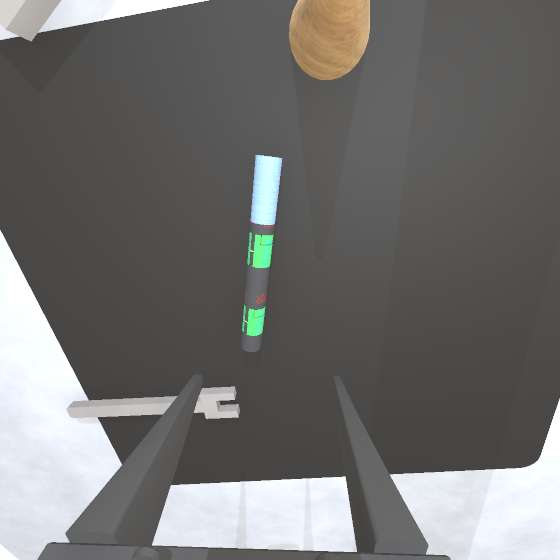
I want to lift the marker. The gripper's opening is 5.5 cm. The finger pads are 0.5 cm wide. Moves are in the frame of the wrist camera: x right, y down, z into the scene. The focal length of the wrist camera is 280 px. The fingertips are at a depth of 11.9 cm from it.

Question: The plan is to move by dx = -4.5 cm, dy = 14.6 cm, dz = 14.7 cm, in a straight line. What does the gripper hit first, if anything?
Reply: Nothing

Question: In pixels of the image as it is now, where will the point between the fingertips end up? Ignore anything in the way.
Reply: (226, 477)

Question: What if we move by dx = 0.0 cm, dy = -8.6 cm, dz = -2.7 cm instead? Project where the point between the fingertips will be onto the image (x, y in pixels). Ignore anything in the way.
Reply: (262, 145)

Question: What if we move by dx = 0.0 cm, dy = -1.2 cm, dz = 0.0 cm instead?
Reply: (266, 349)
